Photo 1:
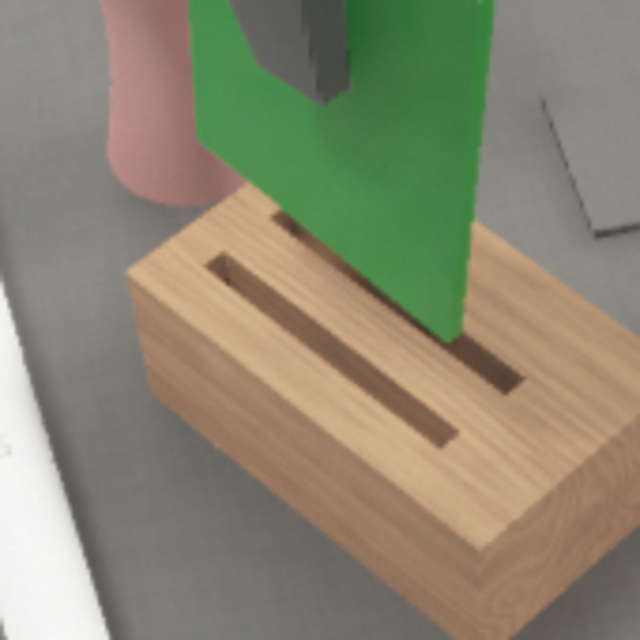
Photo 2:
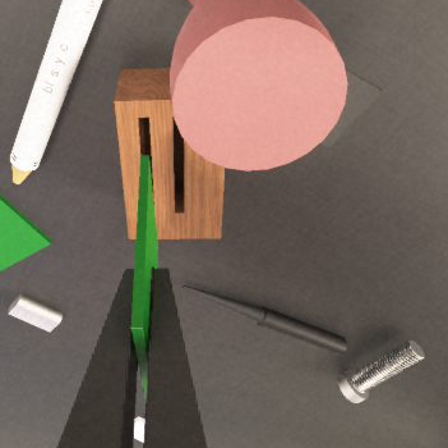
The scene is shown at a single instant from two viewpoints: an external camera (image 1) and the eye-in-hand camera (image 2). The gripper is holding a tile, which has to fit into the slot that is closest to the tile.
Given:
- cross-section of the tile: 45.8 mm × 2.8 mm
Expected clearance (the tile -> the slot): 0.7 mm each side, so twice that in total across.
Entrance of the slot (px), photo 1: (328, 347)
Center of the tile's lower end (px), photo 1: (327, 234)
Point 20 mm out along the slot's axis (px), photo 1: (317, 248)
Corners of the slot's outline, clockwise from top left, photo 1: (202, 266), (223, 250), (461, 432), (440, 450)
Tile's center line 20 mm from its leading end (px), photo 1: (328, 132)
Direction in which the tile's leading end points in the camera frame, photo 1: [-0.10, 0.46, 0.88]
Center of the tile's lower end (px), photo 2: (150, 202)
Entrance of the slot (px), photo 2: (147, 169)
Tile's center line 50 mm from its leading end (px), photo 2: (146, 332)
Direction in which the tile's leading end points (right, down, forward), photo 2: [0.03, -0.68, 0.74]
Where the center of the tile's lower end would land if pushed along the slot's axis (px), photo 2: (151, 168)
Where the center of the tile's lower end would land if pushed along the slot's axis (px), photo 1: (338, 338)
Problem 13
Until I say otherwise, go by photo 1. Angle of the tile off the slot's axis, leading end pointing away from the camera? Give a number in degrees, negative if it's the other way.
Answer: 5
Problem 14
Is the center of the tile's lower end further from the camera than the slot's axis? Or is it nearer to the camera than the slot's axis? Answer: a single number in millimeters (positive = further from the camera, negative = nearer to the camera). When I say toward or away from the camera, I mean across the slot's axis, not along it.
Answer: 1.4
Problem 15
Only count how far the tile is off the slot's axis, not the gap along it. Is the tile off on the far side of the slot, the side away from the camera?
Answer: Yes
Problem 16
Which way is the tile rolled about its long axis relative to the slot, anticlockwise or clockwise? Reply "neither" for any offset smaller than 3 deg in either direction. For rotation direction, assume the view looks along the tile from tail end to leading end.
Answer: neither
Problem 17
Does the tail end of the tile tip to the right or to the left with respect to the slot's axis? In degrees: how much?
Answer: Right, 4 deg
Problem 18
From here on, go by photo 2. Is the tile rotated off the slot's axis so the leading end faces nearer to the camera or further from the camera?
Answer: Nearer
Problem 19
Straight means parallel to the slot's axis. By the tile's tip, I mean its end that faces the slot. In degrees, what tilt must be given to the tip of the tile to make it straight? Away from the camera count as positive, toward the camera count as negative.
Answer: +6°
